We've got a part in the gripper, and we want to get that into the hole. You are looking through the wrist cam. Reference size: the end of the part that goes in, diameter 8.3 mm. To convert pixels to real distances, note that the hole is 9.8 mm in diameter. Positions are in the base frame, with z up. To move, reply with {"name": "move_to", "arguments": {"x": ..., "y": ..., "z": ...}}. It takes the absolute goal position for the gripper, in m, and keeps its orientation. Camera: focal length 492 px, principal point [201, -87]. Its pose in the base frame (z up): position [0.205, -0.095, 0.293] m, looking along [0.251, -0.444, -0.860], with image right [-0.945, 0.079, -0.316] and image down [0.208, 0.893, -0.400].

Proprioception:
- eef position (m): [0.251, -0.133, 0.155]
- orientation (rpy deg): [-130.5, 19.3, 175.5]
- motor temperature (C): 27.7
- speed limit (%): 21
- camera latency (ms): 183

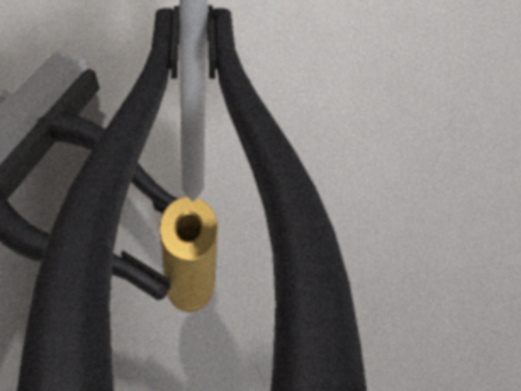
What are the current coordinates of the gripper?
[0.251, -0.133, 0.155]
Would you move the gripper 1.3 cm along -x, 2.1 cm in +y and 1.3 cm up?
{"name": "move_to", "arguments": {"x": 0.238, "y": -0.112, "z": 0.168}}
